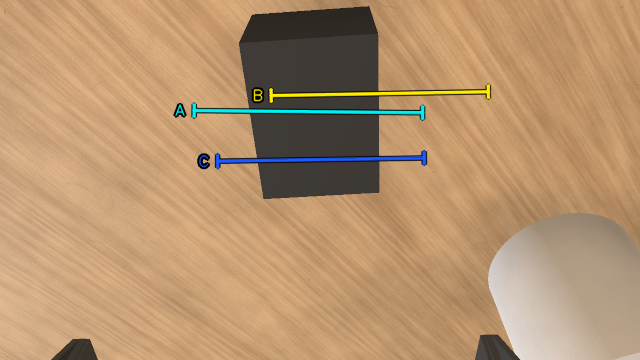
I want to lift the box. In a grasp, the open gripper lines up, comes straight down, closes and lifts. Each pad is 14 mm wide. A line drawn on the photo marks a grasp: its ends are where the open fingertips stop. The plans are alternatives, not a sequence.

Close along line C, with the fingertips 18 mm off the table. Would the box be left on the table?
No

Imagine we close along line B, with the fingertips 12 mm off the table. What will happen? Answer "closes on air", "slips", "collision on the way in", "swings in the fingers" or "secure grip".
collision on the way in
